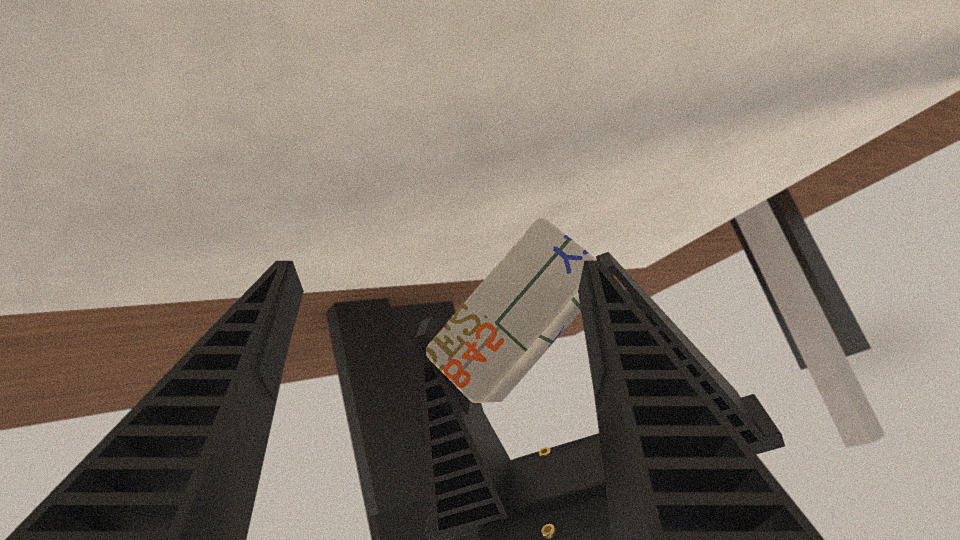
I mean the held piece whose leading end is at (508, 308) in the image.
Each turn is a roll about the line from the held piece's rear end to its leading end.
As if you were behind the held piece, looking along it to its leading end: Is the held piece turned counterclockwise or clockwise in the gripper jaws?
clockwise
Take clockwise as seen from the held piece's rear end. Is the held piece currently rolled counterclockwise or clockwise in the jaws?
clockwise
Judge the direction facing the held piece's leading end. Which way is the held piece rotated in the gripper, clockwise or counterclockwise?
counterclockwise
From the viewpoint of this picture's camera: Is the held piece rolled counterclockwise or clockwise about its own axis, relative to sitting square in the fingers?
counterclockwise
